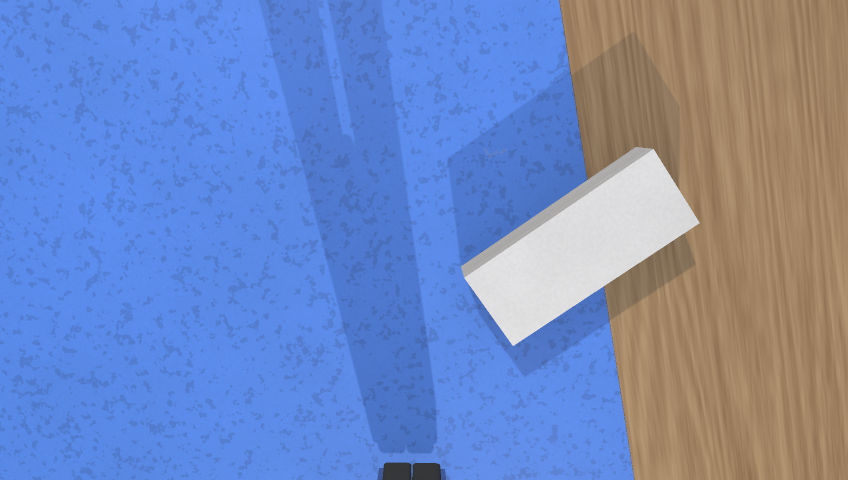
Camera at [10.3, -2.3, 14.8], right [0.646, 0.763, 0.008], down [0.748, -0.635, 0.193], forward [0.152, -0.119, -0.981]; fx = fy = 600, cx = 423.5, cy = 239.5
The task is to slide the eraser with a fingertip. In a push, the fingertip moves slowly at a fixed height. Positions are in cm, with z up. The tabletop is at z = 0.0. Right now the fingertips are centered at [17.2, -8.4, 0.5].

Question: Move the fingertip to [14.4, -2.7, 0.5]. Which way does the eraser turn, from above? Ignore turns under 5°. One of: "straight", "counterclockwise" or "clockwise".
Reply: clockwise
